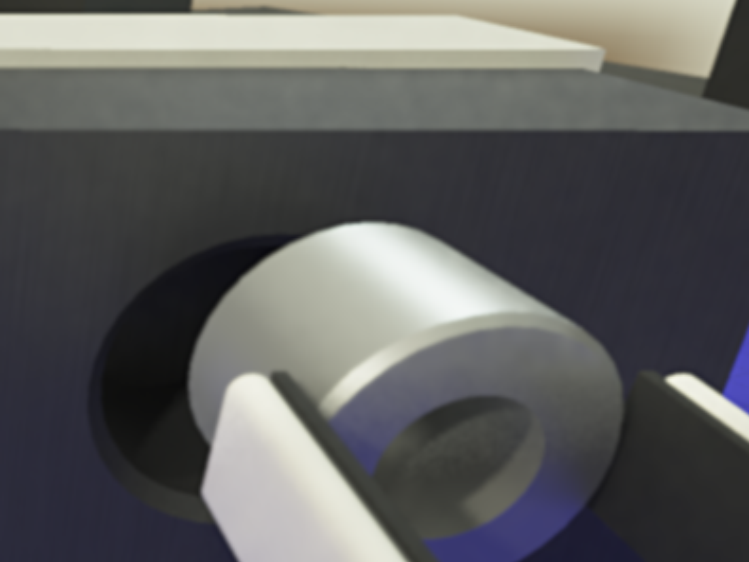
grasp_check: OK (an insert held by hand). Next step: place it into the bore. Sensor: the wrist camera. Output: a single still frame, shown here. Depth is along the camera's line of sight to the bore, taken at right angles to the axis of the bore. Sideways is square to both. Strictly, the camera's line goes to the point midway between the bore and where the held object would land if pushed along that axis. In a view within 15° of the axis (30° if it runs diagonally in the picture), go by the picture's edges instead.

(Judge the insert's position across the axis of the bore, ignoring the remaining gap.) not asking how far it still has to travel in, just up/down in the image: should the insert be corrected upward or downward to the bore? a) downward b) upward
a
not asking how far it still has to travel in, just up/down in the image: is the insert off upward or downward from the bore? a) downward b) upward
b
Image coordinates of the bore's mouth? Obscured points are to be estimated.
x=251, y=387
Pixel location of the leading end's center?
x=332, y=358
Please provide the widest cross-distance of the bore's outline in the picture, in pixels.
302 px
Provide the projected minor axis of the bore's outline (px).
241 px
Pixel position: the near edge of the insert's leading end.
x=249, y=272
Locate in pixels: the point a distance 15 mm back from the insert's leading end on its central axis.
x=442, y=457
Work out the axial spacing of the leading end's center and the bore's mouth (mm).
8.8 mm
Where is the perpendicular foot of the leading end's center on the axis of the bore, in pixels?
x=292, y=432
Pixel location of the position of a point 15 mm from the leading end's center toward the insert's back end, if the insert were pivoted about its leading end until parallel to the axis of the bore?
x=432, y=446
